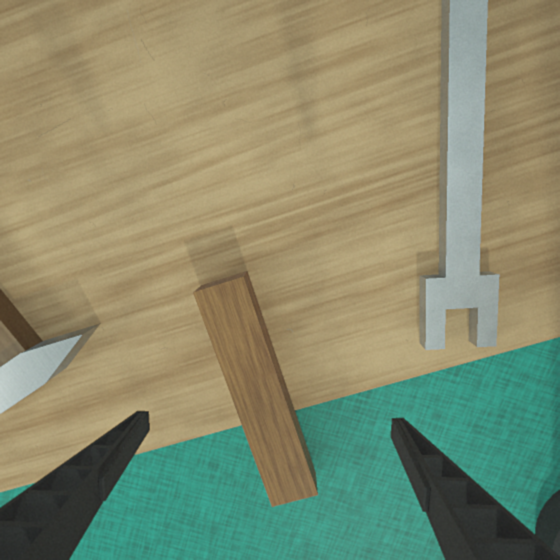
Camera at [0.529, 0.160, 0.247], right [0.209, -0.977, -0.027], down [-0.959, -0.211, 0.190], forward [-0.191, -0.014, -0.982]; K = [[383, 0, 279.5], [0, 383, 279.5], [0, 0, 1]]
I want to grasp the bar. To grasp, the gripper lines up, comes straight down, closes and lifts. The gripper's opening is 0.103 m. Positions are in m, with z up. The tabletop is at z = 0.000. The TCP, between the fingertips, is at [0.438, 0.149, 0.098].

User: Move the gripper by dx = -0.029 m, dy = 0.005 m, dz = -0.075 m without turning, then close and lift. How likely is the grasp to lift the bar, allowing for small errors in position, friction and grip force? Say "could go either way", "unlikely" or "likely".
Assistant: could go either way

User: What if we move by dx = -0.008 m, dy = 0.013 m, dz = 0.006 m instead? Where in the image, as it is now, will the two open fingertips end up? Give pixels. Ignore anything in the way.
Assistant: [110, 437] and [357, 445]

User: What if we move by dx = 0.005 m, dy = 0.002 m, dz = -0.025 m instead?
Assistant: [166, 381] and [377, 387]

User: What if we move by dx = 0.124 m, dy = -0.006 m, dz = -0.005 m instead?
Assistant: [216, 127] and [488, 130]

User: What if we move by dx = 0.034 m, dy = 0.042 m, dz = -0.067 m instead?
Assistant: [129, 291] and [306, 294]

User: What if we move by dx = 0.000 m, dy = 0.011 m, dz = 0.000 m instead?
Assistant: [125, 415] and [365, 421]

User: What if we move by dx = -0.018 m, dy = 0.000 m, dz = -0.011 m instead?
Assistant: [153, 440] and [374, 446]

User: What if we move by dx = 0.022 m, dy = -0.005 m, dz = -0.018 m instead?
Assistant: [181, 359] and [404, 365]
